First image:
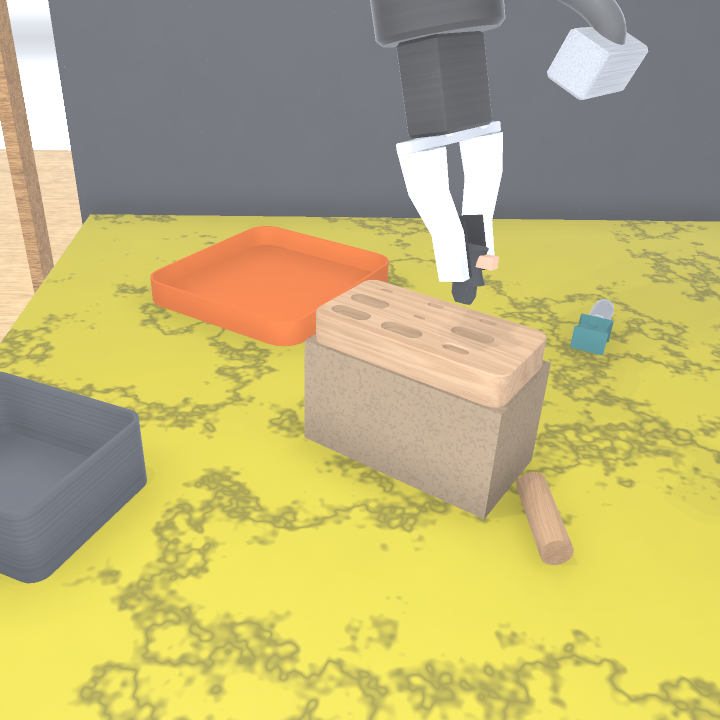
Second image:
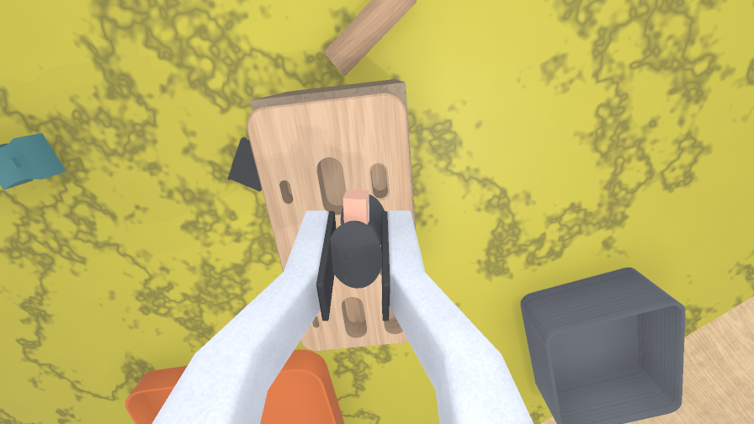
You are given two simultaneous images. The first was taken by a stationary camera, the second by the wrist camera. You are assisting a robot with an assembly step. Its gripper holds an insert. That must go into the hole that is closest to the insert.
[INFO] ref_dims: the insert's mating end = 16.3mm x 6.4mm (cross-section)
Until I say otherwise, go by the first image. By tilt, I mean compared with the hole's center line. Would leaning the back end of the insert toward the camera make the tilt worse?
No

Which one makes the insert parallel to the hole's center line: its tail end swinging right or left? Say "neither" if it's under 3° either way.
neither

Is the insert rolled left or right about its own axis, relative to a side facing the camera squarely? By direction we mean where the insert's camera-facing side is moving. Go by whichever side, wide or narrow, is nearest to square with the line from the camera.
left

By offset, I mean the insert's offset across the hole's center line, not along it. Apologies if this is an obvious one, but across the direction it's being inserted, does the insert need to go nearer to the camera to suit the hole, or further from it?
nearer

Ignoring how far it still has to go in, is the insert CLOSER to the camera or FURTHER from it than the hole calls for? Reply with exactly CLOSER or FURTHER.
FURTHER

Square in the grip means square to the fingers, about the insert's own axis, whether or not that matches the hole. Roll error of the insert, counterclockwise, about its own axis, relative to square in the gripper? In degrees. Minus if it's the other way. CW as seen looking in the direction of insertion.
0

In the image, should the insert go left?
Yes

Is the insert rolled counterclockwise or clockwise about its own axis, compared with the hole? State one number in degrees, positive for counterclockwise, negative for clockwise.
-6
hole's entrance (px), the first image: [455, 348]
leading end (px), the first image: [462, 302]
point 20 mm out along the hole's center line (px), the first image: [459, 319]
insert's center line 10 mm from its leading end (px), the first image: [464, 286]
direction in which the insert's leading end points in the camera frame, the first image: [-0.04, 0.93, 0.37]
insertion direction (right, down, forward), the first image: [-0.04, 0.87, 0.50]
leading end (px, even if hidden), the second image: [368, 208]
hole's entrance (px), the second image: [379, 182]
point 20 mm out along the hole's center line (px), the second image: [380, 196]
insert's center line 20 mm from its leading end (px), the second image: [361, 233]
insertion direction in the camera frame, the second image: [-0.02, -0.39, 0.92]
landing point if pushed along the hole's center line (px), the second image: [368, 186]
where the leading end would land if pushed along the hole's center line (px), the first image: [457, 344]

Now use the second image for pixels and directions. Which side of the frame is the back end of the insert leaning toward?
Left

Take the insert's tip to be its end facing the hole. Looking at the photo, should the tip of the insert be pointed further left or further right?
It should be pointed further left.
